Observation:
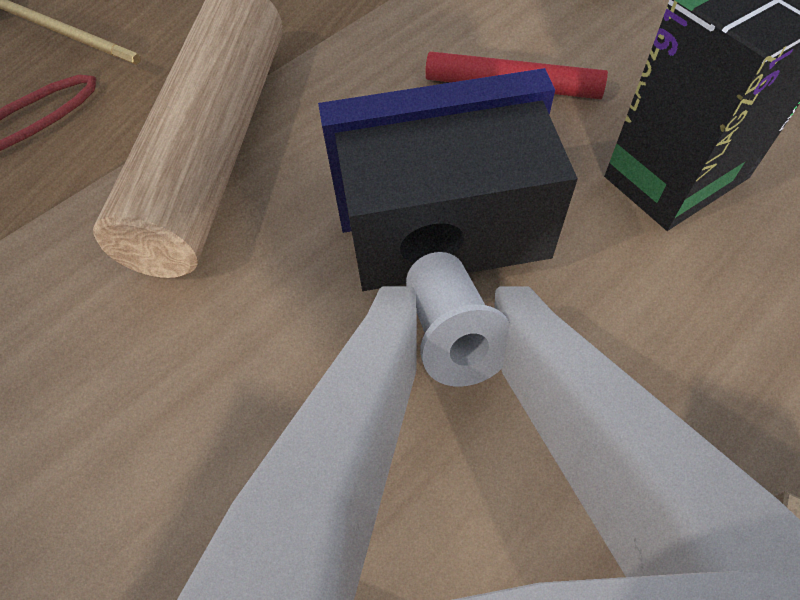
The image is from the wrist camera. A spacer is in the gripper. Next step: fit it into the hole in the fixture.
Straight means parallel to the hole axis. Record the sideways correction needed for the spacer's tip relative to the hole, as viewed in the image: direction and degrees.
Right, 6°
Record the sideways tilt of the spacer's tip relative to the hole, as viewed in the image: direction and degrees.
Left, 6°
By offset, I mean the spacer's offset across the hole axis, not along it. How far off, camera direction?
6.6 mm too far from the camera.
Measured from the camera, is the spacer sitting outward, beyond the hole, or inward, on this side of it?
Outward
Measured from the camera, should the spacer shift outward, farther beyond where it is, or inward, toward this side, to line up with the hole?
Inward
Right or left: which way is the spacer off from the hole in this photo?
It's off to the left.
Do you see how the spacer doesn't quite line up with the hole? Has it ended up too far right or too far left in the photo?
It's ended up too far left.
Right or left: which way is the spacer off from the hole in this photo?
It's off to the left.
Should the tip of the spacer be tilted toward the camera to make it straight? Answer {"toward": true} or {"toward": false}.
{"toward": true}
